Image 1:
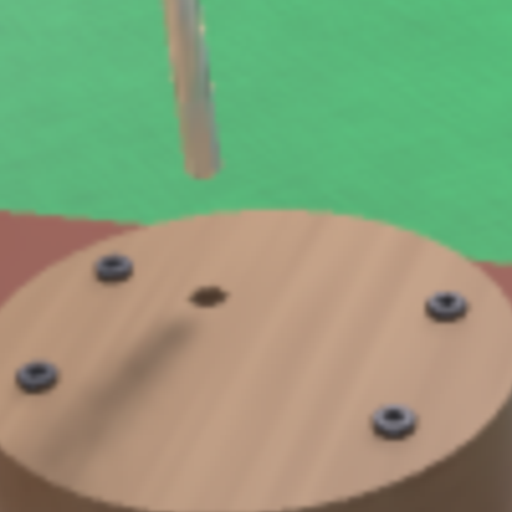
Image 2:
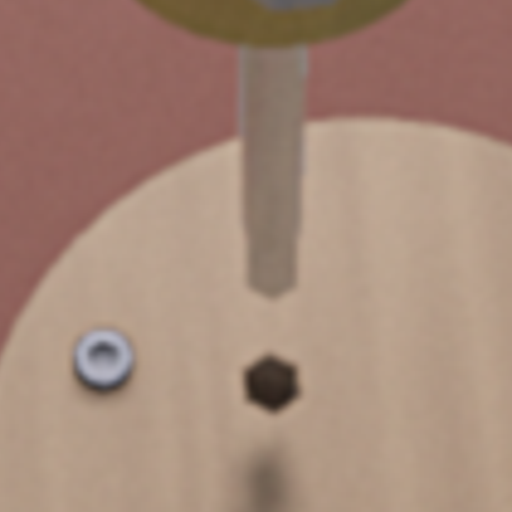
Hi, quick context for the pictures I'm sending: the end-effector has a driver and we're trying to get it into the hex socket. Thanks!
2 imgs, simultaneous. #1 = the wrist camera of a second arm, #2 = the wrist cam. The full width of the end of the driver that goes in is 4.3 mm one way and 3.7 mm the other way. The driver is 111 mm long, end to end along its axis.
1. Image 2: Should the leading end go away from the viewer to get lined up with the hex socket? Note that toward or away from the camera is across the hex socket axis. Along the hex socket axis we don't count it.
no
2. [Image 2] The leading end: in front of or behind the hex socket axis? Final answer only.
behind
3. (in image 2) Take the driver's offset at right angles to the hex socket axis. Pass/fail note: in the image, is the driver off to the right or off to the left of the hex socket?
Off to the left
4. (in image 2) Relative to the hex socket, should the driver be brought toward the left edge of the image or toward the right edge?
It should be brought toward the right edge.
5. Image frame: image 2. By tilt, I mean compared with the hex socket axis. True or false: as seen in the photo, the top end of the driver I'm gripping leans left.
True
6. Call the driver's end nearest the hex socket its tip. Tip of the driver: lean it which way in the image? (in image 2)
Left
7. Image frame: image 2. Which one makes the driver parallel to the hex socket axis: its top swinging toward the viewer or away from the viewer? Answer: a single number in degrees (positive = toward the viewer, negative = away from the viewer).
-0.8
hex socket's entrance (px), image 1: (208, 296)
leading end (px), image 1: (204, 172)
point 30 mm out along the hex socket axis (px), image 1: (190, 65)
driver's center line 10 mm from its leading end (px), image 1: (193, 94)
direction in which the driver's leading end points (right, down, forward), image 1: [0.05, 0.78, 0.63]
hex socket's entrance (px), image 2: (271, 384)
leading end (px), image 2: (272, 275)
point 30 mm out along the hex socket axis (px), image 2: (298, 239)
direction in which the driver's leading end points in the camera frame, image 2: [0.00, 0.47, 0.88]
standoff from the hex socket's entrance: 15 mm
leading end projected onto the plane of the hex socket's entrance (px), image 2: (260, 343)
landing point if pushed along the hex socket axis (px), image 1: (213, 281)
